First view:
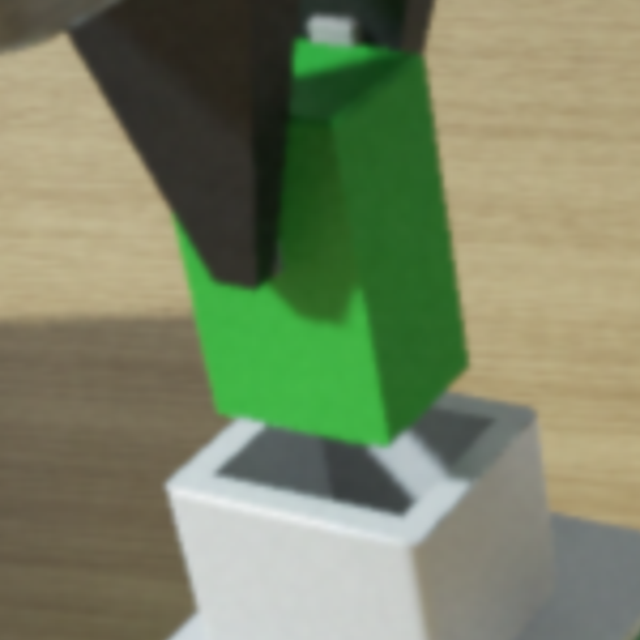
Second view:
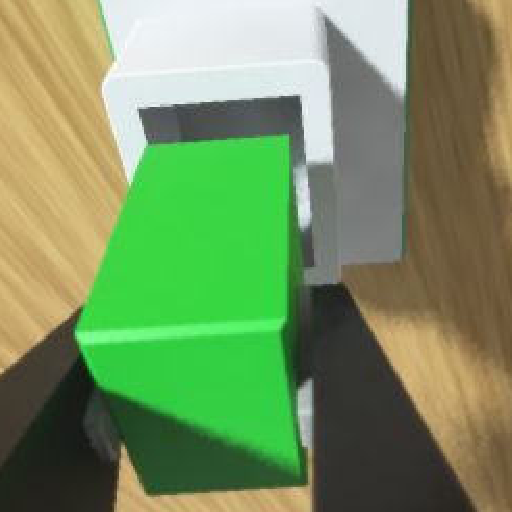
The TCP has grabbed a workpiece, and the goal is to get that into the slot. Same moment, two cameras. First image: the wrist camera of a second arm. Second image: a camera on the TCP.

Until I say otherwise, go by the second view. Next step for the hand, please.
It's lined up and straight, so push it straight in.
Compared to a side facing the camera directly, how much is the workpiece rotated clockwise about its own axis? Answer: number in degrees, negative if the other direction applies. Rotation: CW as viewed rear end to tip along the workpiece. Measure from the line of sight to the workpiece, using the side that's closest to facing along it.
-16
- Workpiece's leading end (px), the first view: (346, 394)
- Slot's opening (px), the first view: (354, 447)
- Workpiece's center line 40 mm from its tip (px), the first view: (299, 147)
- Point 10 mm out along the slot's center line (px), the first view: (343, 391)
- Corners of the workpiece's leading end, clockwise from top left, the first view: (227, 416), (307, 344), (463, 373), (388, 449)
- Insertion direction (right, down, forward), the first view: [0.10, 0.79, 0.60]
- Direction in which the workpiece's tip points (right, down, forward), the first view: [0.10, 0.79, 0.60]
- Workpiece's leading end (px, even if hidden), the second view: (233, 221)
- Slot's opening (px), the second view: (235, 195)
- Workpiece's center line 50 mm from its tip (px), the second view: (206, 420)
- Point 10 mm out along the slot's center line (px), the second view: (231, 222)
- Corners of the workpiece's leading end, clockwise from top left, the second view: (152, 148), (285, 138), (300, 282), (189, 290)
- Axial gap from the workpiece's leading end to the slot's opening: 9 mm
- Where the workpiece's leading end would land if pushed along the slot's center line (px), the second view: (236, 196)
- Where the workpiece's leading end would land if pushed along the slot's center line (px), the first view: (355, 446)
